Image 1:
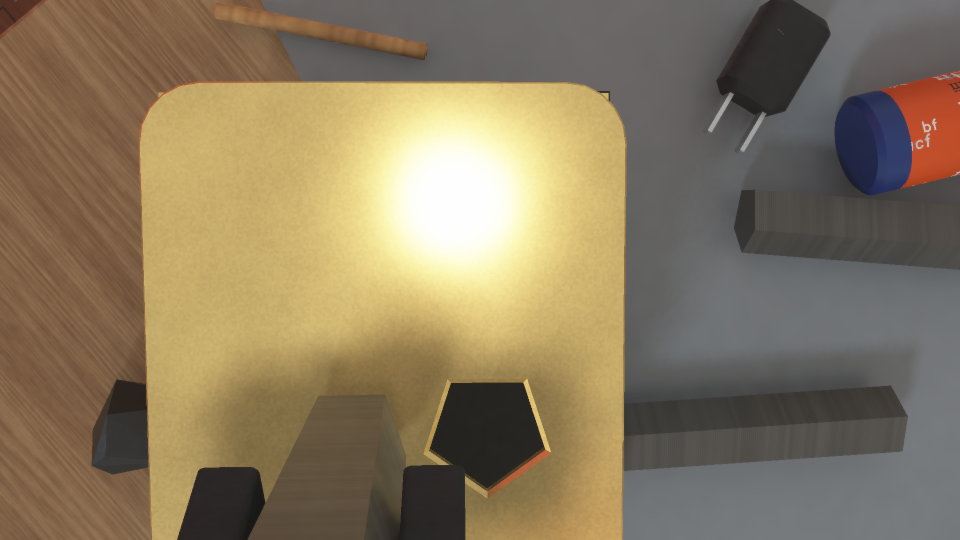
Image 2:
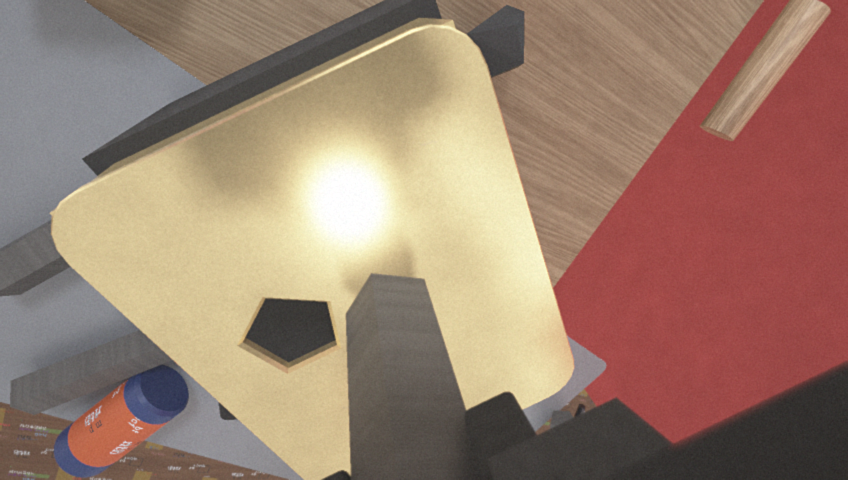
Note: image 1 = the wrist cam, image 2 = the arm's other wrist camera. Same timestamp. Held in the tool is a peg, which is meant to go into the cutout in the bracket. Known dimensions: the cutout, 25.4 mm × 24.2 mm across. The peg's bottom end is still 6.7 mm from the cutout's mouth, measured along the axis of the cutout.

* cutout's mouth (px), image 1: (487, 432)
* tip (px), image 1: (352, 439)
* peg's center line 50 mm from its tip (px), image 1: (330, 527)
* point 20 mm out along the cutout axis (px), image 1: (490, 459)
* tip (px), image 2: (390, 305)
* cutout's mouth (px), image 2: (292, 334)
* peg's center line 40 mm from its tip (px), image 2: (415, 444)
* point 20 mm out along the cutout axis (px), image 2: (288, 391)
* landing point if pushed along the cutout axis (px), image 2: (386, 291)
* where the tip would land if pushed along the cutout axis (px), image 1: (356, 431)
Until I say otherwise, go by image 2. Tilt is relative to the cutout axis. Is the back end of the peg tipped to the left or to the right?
left
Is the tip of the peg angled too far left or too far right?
Too far right
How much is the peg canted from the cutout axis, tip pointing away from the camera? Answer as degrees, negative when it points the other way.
-1
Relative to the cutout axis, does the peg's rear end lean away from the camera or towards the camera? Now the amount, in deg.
away, 1°
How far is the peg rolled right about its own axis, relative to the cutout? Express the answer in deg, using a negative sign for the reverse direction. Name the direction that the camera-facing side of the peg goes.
0
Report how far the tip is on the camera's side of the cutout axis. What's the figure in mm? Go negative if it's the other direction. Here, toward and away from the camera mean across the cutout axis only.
11.0
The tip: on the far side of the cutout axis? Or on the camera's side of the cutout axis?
camera's side
